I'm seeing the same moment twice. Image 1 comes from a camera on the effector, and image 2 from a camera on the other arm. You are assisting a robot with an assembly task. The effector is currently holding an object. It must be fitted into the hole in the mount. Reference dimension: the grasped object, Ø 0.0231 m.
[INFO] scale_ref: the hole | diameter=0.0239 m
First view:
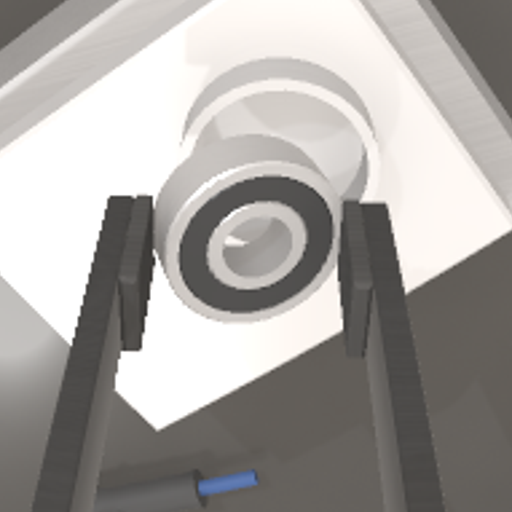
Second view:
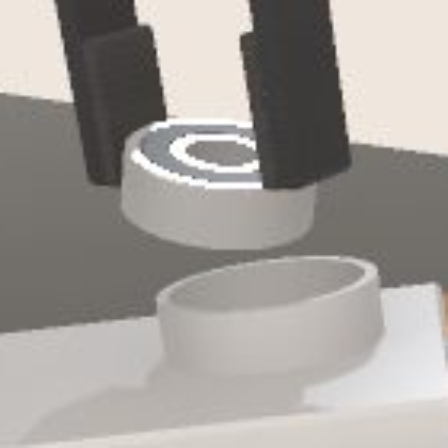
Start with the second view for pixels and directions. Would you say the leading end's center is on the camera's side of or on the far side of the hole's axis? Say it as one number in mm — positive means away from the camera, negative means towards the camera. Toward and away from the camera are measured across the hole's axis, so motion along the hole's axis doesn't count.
+2.3
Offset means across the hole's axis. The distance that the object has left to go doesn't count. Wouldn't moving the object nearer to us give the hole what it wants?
Yes
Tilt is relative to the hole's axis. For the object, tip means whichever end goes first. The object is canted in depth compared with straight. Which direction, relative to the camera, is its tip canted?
Away from the camera
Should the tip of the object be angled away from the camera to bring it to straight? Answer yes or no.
no
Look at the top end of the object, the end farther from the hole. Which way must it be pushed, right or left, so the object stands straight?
Left
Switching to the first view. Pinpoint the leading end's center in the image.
(240, 216)
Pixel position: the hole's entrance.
(279, 172)
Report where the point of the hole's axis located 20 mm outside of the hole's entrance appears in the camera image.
(281, 253)
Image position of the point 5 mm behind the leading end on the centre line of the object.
(252, 237)
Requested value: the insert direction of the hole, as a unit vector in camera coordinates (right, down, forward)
[0.03, -0.36, 0.93]
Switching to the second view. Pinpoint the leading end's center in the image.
(216, 210)
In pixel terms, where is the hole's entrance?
(266, 283)
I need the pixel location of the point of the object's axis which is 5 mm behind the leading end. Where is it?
(220, 171)
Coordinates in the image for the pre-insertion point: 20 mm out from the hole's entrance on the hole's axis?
(243, 118)
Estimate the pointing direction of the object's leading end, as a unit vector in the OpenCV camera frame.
[-0.12, 0.86, 0.49]
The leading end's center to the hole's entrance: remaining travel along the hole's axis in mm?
9.2 mm
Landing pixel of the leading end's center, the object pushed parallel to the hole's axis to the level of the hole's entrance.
(227, 284)
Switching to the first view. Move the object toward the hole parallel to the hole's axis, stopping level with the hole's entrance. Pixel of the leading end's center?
(241, 181)
